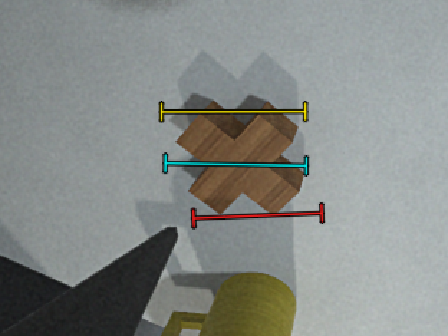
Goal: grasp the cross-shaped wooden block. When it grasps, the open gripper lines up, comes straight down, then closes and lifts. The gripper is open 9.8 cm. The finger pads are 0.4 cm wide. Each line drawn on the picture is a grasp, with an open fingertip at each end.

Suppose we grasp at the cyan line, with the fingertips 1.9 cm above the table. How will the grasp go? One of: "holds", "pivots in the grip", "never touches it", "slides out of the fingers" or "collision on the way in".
holds
